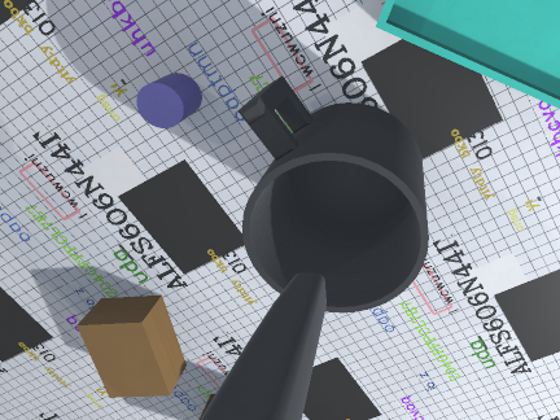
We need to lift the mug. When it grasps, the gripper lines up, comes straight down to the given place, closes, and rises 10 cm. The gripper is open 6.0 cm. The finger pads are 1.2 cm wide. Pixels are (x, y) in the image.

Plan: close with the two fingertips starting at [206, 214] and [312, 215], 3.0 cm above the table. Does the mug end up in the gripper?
Yes.
